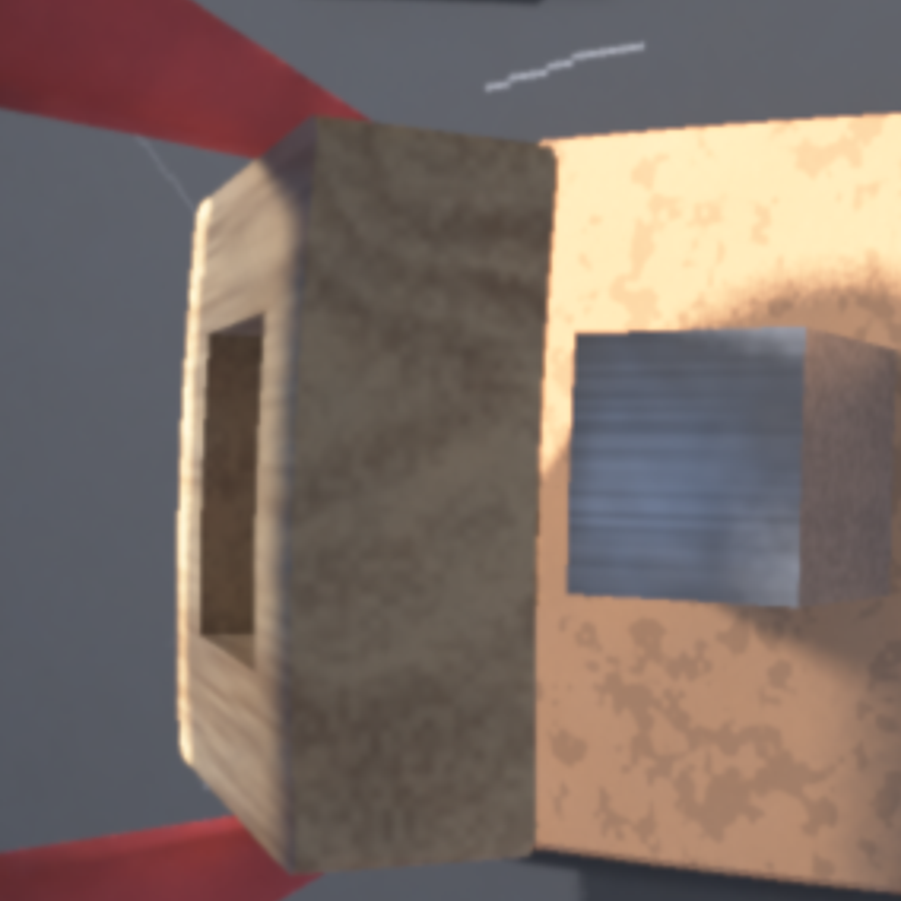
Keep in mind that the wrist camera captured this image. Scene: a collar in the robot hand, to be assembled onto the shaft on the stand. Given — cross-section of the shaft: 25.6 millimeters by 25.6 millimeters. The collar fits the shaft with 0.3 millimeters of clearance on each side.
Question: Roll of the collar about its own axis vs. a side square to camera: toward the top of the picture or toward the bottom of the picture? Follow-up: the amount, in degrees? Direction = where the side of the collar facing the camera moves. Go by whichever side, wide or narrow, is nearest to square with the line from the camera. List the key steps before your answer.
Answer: Across its leading end, its midline runs from (432, 796) to (452, 188)
Square to the camera, that would run from (433, 797) to (450, 189)
So it's rolled about 1° toward the bottom of the picture
So: 1° down

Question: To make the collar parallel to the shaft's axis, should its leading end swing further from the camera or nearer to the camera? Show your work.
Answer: If it were straight, the collar would be seen about 39° from end-on
It's seen about 73° from end-on
Its rear end leans 73 - 39 = 34° further from the camera, so its leading end points nearer to the camera
So: Further

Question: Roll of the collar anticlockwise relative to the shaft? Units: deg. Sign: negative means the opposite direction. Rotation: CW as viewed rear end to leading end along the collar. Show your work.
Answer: Across its leading end, its midline runs from (432, 796) to (452, 188)
Matched to the shaft, that would run from (433, 797) to (450, 189)
So it's rolled about 1° clockwise
So: -1

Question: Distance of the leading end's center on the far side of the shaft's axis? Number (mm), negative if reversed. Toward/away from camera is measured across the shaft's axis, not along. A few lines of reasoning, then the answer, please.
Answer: Leading end at (433, 493), shaft at (680, 464)
Gap along the axis ≈ 24.4 mm
Pushed straight on, it lands at (587, 496)
Its miss has a component of 91.6 px further from the camera
Scale that way ≈ 8.75 px/mm
Offset = 91.6 / 8.75 = 10.5 mm
So: 10.5
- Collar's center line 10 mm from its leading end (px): (321, 490)
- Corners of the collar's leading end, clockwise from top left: (373, 224), (563, 140), (539, 863), (356, 747)
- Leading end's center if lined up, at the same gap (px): (533, 456)
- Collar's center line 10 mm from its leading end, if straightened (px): (357, 491)
